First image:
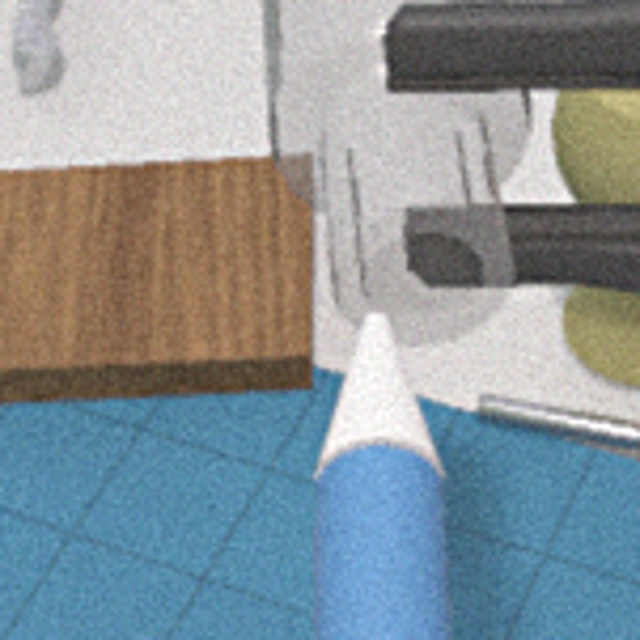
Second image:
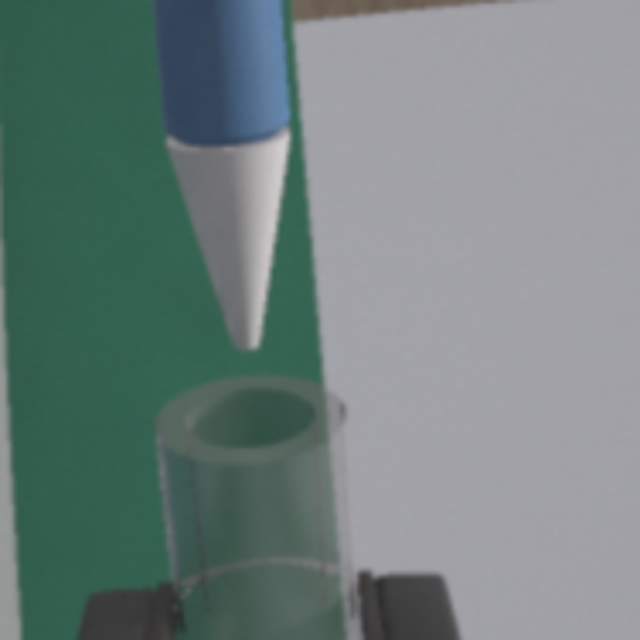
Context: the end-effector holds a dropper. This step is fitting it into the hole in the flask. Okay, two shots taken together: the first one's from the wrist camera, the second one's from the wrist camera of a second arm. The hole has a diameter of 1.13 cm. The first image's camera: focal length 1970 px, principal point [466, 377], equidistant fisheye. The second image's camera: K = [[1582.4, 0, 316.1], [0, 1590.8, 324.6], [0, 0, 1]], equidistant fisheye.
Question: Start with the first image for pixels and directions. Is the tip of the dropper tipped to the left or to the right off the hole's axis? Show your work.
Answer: Tip at [376, 321]
30 mm back along its center line: [381, 585]
If it were straight, that would be at [406, 579]
The difference has a component of 25.4 px to the left
At about 12.74 px/mm, that's 25.4 / 12.74 = 2.0 mm
Its tail end leans asin(2.0 / 30) = 4° that way, so its tip points to the right
Answer: Right
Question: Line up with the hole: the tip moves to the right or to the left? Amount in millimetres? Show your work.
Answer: Tip at [376, 321], hole at [423, 279]
Gap along the axis ≈ 4.7 mm
Pushed straight in, it lands at [372, 286]
Its miss has a component of 51.7 px to the left
Scale that way ≈ 11.02 px/mm
Offset = 51.7 / 11.02 = 4.7 mm
Answer: Right, 4.7 mm
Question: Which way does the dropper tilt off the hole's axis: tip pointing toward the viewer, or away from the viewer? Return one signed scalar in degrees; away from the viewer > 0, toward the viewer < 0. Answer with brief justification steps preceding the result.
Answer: Tip at [376, 321]
30 mm back along its center line: [381, 585]
If it were straight, that would be at [406, 579]
The difference has a component of 2.9 px away from the viewer
At about 8.13 px/mm, that's 2.9 / 8.13 = 0.4 mm
Its tail end leans asin(0.4 / 30) = 1° that way, so its tip points toward the viewer
Answer: -1
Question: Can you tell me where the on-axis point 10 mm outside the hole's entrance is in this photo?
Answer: [434, 355]
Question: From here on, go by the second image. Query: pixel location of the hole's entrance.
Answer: [250, 417]
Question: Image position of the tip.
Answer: [246, 345]
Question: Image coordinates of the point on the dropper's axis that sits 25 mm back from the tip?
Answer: [221, 66]
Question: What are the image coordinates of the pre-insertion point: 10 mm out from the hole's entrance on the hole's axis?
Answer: [242, 311]
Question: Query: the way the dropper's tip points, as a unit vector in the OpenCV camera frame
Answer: [0.07, 0.94, 0.35]
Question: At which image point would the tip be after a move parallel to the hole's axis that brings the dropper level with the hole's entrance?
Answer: [250, 393]
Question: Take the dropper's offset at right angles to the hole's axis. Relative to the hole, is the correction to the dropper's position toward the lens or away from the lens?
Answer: Toward the lens
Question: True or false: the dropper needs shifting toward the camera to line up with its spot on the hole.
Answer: True
